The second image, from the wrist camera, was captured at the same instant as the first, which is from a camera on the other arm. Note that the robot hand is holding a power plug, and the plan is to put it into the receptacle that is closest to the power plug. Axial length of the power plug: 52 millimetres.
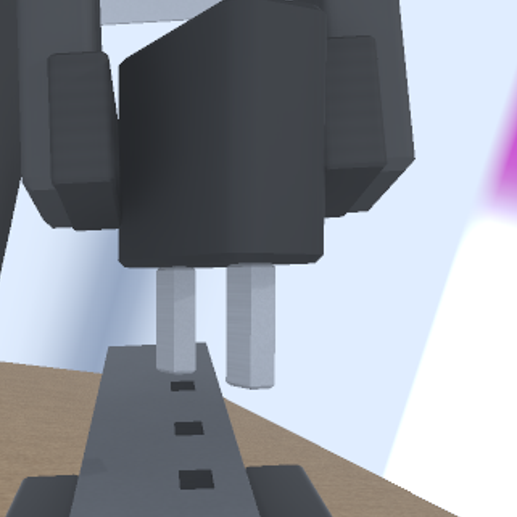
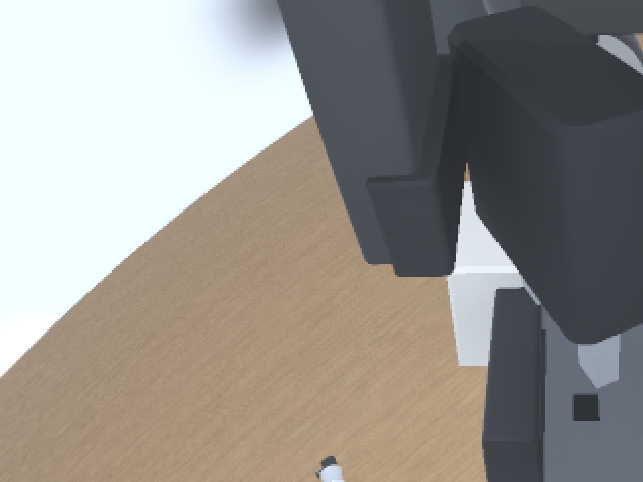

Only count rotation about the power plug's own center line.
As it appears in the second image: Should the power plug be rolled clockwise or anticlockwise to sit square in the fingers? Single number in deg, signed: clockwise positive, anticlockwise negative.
27

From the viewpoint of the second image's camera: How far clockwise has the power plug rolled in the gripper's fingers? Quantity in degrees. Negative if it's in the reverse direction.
-27
